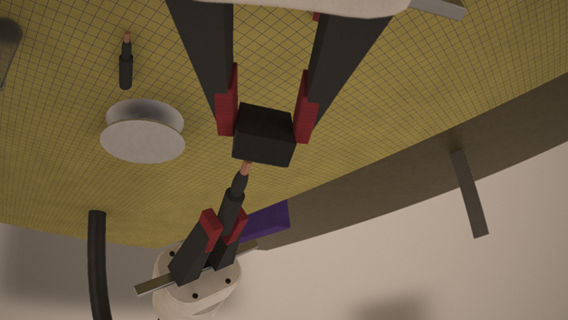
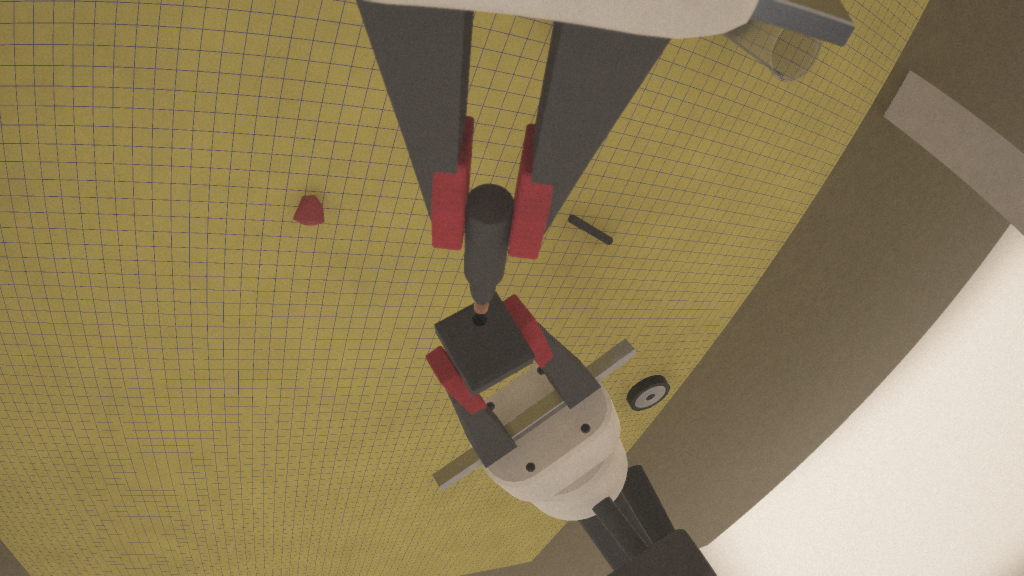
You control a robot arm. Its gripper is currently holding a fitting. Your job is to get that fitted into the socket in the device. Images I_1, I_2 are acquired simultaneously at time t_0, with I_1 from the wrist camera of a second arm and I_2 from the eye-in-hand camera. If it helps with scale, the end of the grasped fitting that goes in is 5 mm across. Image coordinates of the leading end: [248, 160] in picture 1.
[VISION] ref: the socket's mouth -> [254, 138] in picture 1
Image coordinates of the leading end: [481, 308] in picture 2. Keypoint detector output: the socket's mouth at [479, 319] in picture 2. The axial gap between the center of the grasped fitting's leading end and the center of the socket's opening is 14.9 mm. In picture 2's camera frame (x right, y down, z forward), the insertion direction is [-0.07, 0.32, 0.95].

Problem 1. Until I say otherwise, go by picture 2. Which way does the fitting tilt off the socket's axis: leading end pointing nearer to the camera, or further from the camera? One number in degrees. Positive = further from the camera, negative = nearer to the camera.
-7
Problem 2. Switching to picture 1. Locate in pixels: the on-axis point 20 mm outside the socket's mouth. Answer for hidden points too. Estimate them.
[246, 167]
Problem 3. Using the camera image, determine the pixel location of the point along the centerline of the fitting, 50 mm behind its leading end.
[227, 214]
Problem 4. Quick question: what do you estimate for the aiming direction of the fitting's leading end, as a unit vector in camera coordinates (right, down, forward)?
[0.34, -0.70, -0.62]
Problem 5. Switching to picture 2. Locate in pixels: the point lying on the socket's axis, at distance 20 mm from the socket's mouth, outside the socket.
[480, 303]
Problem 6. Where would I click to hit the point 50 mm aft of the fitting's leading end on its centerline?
[487, 236]
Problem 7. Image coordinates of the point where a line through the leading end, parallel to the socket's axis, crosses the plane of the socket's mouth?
[480, 319]
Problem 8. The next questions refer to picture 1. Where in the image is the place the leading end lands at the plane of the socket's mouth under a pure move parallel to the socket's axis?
[254, 138]
